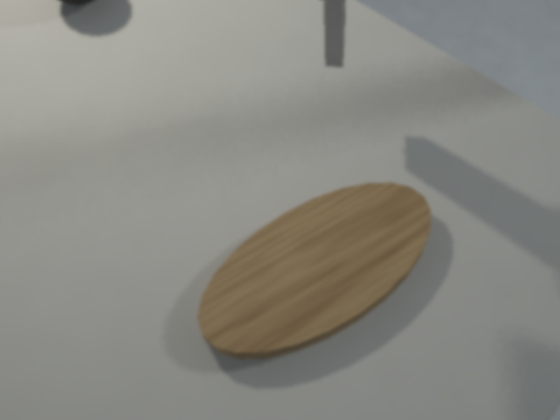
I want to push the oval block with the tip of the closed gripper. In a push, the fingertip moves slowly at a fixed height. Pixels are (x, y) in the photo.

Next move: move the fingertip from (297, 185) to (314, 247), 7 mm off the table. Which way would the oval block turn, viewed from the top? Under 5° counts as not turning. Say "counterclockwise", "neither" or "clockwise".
neither

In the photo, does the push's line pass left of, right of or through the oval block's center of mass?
Through it
